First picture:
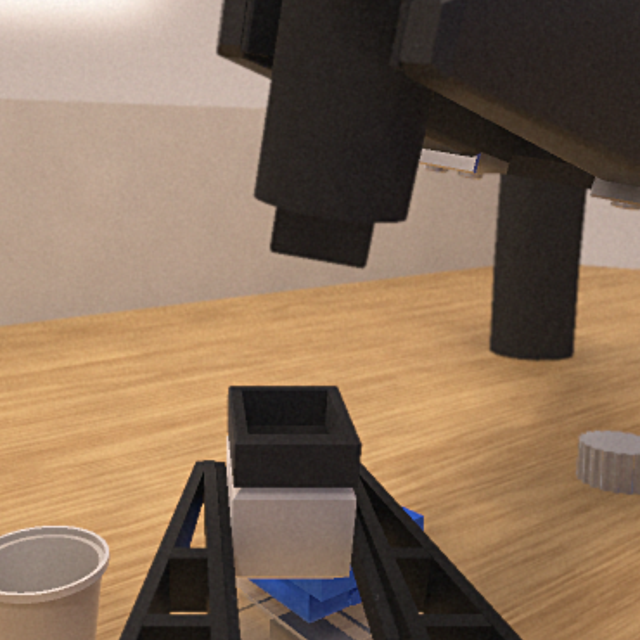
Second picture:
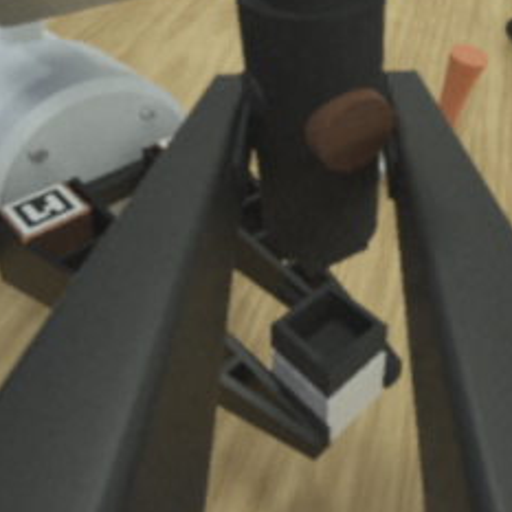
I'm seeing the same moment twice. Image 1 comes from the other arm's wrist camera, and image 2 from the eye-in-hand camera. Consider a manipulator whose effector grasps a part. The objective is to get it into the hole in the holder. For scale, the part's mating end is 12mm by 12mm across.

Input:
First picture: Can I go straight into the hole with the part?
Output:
Not yet. Tilt the part's rear end 6° left and 4° to the near side, pivoting on its leading end. Twist it 15° counterclockwise, as seen from its rear end. Move the part 2.8 mm left. Then guide it straight in.
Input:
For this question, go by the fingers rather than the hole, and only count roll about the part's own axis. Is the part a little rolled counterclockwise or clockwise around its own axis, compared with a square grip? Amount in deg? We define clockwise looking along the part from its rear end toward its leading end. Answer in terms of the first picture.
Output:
29° counterclockwise
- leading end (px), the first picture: (321, 251)
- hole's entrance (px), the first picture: (290, 411)
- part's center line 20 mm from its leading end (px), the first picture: (349, 93)
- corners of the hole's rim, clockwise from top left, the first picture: (241, 390), (327, 390), (344, 434), (248, 434)
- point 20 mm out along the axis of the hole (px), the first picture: (297, 277)
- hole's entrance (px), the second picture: (329, 323)
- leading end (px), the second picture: (322, 241)
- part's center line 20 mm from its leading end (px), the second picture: (318, 156)
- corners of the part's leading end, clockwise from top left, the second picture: (279, 233), (334, 209), (366, 249), (309, 277)
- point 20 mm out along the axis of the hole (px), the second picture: (332, 249)
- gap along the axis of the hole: 23.7 mm
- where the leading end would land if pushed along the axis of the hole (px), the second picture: (319, 331)
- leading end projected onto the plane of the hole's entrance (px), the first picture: (310, 411)
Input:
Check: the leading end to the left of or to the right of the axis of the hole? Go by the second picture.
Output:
left
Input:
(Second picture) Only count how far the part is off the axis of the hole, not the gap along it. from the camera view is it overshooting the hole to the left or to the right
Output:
to the left
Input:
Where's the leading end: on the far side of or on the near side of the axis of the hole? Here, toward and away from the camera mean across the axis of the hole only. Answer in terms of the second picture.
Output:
near side
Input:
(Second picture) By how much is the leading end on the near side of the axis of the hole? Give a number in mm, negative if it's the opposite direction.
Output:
2.0
